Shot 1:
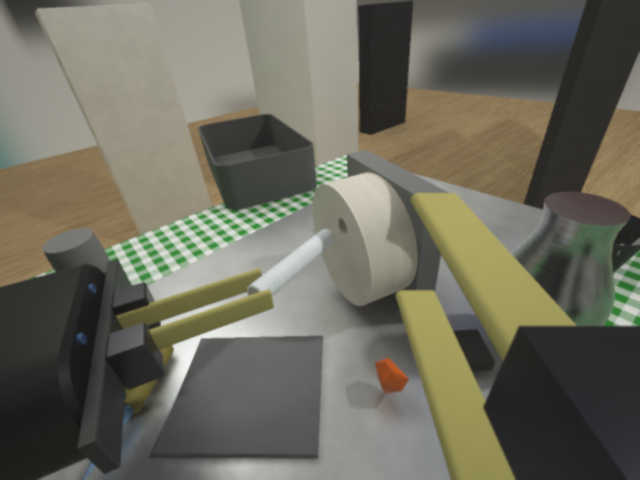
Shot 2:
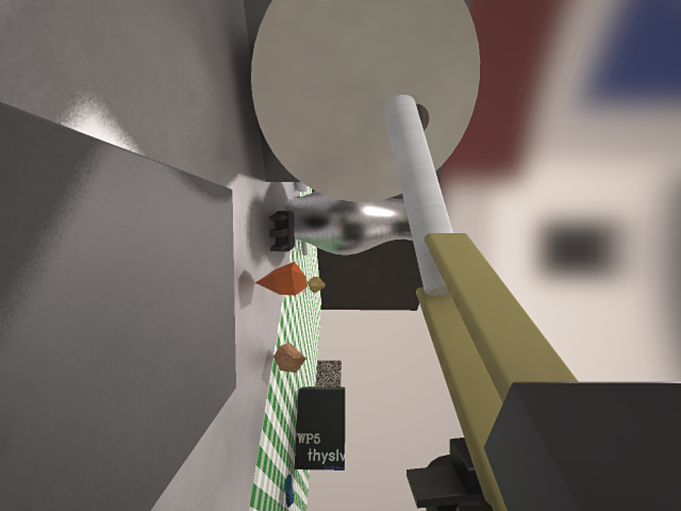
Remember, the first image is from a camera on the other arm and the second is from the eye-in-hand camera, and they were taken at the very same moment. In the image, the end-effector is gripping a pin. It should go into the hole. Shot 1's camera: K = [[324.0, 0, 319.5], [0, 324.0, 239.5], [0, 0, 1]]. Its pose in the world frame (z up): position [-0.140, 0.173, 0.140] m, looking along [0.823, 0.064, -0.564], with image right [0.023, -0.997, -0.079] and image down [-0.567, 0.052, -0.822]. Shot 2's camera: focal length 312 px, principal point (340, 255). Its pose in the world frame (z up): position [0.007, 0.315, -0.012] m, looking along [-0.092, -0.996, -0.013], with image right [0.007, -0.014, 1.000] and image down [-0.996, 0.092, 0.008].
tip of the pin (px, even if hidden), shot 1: (327, 236)
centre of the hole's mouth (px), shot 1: (342, 227)
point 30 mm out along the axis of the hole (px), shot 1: (303, 239)
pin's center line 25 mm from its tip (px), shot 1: (308, 251)
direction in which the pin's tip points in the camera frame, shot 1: [0.52, -0.42, 0.74]
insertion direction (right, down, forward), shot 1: [0.91, -0.29, 0.30]
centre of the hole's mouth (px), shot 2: (414, 120)
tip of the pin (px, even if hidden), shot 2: (399, 107)
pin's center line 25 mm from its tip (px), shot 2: (411, 154)
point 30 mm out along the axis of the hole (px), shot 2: (429, 132)
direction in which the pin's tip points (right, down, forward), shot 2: [-0.10, -0.90, 0.41]
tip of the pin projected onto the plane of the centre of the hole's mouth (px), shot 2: (396, 104)
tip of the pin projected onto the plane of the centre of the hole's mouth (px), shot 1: (339, 232)
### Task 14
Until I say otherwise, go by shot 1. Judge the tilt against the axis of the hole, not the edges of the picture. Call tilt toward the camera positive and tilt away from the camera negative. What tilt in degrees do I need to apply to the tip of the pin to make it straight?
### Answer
+32°
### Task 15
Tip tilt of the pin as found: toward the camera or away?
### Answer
As found, the tip is tilted 32° away from the camera.
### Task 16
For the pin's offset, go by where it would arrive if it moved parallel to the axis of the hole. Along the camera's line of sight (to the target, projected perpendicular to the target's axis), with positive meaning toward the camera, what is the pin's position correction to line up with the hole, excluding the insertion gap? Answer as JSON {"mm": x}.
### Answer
{"mm": 10.0}
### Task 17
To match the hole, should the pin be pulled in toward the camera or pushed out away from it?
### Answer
Pulled in
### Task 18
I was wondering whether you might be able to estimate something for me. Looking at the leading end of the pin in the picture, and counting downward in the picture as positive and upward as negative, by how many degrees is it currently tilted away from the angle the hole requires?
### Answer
-13°
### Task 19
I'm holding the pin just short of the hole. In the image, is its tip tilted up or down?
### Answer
Up
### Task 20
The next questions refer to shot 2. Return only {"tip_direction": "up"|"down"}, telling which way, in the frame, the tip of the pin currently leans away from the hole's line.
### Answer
{"tip_direction": "up"}
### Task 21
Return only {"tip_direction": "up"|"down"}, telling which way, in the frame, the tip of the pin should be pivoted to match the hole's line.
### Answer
{"tip_direction": "down"}
